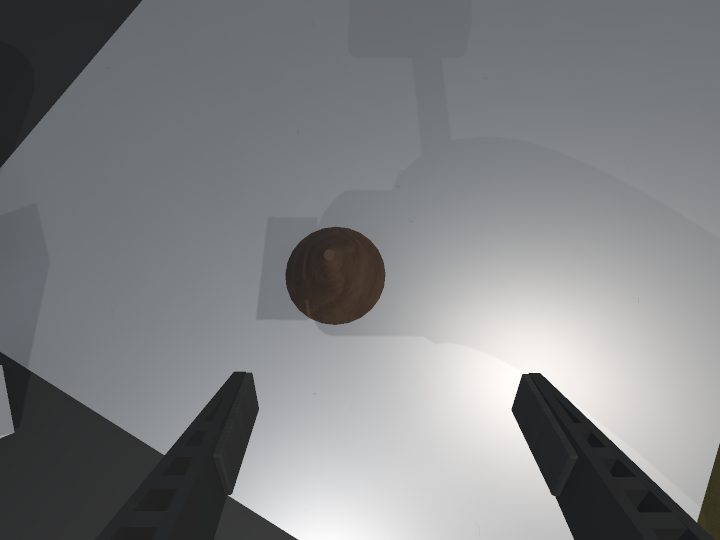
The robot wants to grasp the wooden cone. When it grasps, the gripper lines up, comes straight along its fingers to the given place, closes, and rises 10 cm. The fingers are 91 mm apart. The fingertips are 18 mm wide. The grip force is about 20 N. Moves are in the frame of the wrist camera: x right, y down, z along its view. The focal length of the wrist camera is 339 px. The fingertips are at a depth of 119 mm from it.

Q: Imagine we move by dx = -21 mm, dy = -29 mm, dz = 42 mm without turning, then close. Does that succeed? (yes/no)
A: no

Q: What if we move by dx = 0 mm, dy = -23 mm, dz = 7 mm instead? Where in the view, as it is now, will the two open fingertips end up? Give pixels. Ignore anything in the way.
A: (261, 322) and (507, 323)

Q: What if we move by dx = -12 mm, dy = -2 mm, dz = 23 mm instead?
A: (245, 367) and (462, 368)
